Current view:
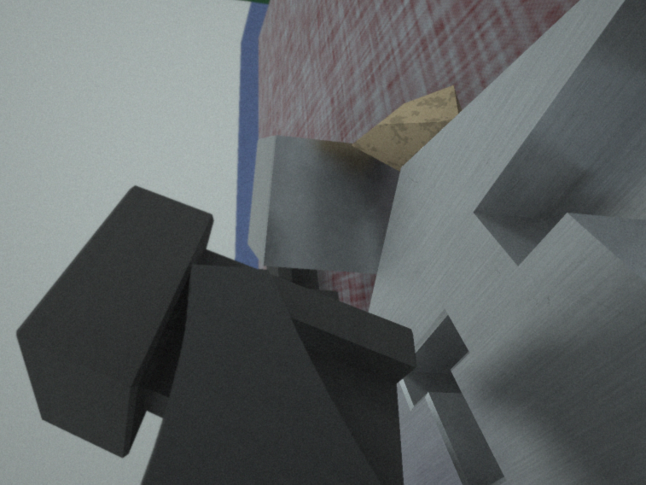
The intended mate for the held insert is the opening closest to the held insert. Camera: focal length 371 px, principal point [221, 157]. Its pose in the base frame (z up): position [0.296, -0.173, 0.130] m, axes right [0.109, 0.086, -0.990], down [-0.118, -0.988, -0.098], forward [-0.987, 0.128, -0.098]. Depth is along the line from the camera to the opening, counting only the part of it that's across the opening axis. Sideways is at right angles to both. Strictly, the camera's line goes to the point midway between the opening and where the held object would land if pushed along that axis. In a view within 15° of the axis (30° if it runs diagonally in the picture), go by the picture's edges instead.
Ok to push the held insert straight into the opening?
No. Swing the held insert's tail end 18.6° toward the bottom of the picture and 2.8° to the near side, pivoting on its tip. Turn it 3.1° counterclockwise, as seen from its tail end. Shift the held insert 4.1 mm toward the top of the picture and 6.4 mm to the far side. Then guide it straight in.
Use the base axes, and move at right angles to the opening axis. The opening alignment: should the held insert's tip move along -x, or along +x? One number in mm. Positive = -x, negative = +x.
7.6
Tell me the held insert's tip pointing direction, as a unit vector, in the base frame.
[0.19, -0.26, -0.95]
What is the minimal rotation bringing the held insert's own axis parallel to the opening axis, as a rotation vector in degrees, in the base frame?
[15, 11, 0]
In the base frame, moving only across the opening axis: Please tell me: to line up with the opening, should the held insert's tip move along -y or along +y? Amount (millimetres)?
0.7 mm +y
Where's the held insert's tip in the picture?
[387, 424]
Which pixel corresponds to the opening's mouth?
[447, 405]
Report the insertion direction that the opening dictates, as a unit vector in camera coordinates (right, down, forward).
[0.99, 0.10, 0.10]
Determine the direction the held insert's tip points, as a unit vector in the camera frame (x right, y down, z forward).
[0.94, 0.33, -0.12]
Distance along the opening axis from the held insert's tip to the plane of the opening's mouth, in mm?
20.5 mm
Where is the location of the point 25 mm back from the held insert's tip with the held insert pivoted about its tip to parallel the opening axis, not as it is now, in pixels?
[281, 421]
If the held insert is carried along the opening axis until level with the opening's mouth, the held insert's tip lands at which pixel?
[470, 426]
